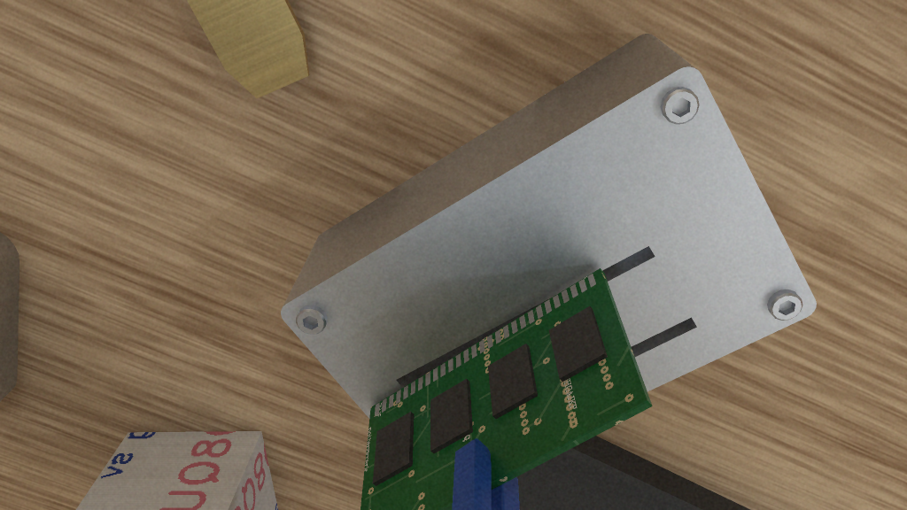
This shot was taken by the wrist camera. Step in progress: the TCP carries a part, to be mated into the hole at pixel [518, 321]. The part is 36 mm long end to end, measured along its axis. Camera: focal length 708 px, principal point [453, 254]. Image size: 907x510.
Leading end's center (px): [480, 343]
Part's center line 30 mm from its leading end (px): [490, 458]
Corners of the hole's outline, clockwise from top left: [395, 379], [648, 245], [655, 256], [403, 388]
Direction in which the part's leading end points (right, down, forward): [-0.02, -0.54, 0.84]

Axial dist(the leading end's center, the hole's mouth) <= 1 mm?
Yes
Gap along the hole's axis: 1 mm
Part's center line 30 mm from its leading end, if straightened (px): [479, 443]
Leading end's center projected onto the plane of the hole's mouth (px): [480, 341]

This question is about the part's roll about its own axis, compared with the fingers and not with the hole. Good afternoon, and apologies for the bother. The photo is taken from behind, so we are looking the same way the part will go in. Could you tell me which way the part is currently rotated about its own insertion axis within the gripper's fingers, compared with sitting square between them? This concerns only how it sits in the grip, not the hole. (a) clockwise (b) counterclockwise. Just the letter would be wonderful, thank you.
a

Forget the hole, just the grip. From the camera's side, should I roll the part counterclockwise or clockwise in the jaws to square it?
counterclockwise

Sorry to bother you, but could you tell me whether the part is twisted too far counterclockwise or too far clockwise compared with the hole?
Counterclockwise

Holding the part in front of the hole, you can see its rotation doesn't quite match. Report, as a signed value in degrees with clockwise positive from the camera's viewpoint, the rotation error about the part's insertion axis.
-4 degrees

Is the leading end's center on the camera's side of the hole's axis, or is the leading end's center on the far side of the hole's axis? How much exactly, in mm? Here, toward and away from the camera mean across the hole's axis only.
Far side, 5 mm

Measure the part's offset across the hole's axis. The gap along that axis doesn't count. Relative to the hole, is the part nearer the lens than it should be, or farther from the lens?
Farther

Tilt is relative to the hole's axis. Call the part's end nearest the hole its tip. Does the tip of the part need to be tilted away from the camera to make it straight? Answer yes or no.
yes

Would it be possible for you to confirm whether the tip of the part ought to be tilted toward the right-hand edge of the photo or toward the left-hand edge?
It ought to be tilted toward the right-hand edge.

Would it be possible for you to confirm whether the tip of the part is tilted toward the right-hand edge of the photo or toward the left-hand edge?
It is tilted toward the left-hand edge.
